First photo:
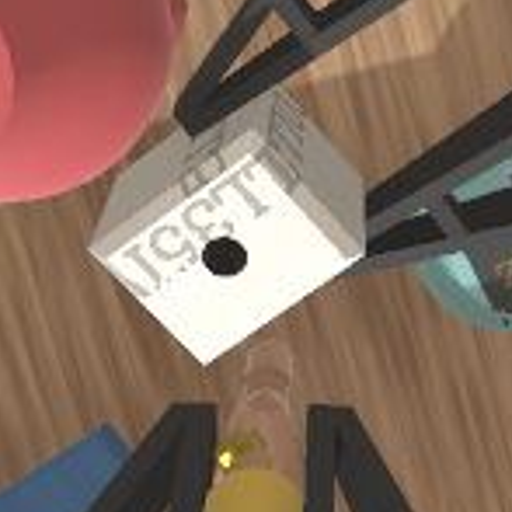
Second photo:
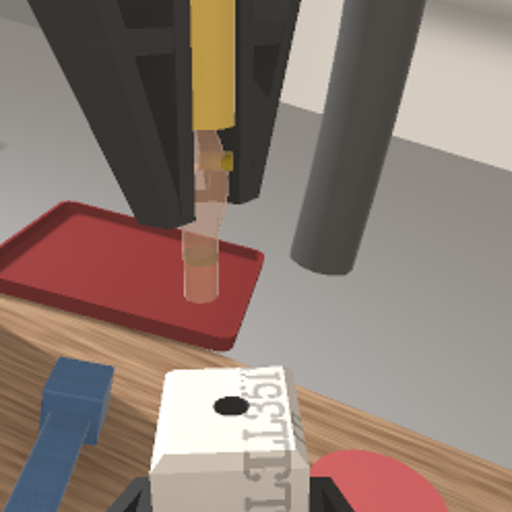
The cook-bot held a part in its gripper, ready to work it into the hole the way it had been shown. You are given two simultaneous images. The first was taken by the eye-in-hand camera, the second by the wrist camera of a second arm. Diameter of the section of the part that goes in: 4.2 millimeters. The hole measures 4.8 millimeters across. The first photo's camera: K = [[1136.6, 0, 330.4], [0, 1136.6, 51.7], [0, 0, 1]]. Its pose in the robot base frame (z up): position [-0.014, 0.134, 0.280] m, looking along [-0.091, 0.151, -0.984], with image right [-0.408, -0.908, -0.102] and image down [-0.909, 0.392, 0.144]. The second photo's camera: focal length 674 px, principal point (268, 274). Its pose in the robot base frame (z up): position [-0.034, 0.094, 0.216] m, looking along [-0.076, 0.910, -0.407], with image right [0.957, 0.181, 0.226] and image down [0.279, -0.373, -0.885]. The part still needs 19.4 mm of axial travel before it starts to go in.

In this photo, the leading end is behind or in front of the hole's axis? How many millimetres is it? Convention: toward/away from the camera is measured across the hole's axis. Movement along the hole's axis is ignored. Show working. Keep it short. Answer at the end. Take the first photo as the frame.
The first photo: leading end at (270, 356), hole at (224, 257)
The second photo: leading end at (201, 296), hole at (231, 405)
Let g be the gap along the axis, d the offset away from the first photo's camera, and s the offset to the right in the first photo
s ≈ 6.0 mm
In the first photo it looks 8.5 mm out along the axis: 0.52 g + 0.85 d - 0.04 s = 8.5
In the second photo it looks 13.3 mm out along the axis: 0.84 g + 0.4 d - 0.37 s = 13.3
Solving: g = 19.2 mm, d = -1.4 mm
Final answer: In front, 1.4 mm
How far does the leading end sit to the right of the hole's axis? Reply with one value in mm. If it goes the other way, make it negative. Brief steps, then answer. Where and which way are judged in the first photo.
Leading end at (270, 356), hole at (224, 257)
Gap along the axis ≈ 19.4 mm
Pushed straight in, it lands at (279, 251)
Its miss has a component of 53.7 px to the right
Scale that way ≈ 8.96 px/mm
Offset = 53.7 / 8.96 = 6.0 mm
Final answer: +6.0
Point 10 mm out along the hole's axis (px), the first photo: (215, 307)
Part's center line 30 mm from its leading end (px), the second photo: (198, 37)
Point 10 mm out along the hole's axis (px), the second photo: (229, 342)
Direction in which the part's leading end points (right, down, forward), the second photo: [-0.03, 0.92, 0.40]
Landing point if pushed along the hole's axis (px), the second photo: (207, 428)
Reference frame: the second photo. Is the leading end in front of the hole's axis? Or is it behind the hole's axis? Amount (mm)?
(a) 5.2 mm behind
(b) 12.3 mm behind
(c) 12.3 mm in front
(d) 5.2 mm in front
d
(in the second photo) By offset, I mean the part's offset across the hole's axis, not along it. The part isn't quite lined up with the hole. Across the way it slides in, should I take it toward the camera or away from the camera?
away
